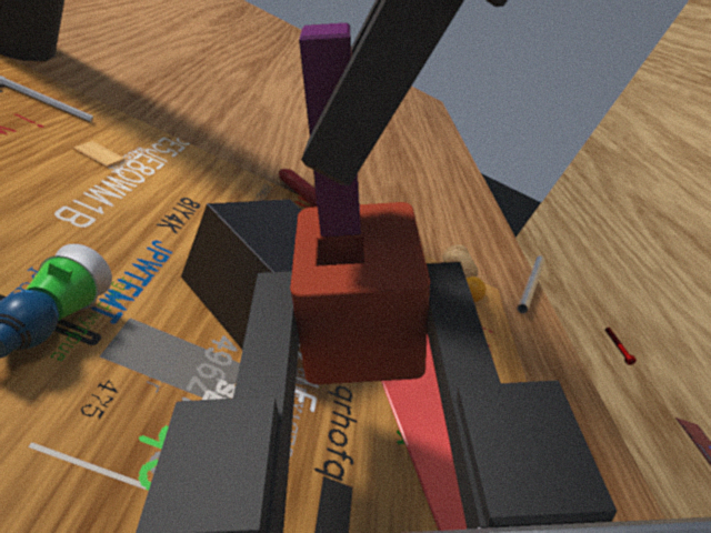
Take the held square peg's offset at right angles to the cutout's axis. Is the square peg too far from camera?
Yes
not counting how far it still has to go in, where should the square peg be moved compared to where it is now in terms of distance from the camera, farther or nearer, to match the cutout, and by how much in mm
nearer, 13 mm
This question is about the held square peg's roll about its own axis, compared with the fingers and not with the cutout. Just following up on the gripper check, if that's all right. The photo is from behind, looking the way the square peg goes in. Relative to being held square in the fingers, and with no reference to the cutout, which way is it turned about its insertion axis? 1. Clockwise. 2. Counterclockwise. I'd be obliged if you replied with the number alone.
2
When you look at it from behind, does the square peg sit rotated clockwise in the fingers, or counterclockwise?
counterclockwise
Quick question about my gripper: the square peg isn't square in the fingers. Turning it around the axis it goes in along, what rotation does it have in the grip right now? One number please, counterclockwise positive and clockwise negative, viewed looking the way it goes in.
4°
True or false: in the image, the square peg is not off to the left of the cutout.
True
